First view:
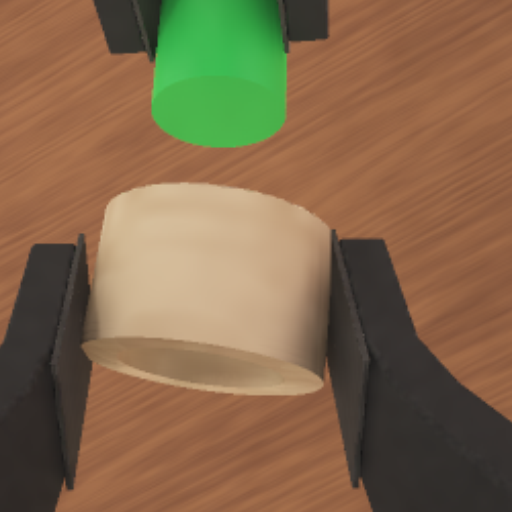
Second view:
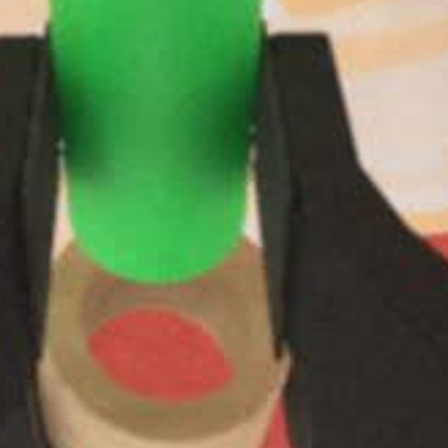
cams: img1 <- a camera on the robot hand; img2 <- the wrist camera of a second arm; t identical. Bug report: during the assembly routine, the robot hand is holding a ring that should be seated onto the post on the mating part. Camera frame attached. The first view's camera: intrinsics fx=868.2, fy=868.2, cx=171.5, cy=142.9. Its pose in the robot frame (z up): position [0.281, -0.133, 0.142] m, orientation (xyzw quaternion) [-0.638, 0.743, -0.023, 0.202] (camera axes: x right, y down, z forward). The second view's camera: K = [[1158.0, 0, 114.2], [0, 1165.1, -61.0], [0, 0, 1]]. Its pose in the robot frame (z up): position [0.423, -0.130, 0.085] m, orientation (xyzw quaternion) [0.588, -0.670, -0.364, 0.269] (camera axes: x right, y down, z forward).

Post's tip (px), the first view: [218, 113]
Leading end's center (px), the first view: [218, 227]
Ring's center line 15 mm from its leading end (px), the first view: [201, 356]
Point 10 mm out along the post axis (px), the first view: [214, 183]
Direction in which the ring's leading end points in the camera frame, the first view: [0.15, -0.90, 0.42]
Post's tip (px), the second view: [156, 203]
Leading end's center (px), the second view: [167, 314]
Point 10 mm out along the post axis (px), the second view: [157, 264]
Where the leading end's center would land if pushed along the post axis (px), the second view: [167, 216]
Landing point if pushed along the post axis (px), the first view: [224, 107]
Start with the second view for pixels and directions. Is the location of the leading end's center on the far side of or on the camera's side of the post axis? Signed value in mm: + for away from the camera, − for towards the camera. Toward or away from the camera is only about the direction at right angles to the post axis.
-1
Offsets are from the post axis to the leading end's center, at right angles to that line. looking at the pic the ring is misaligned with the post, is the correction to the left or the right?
to the left
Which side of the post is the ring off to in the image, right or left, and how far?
Right, 1 mm
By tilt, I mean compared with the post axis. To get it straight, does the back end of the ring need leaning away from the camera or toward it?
Toward the camera
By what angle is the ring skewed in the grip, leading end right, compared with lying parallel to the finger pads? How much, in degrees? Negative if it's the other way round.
9
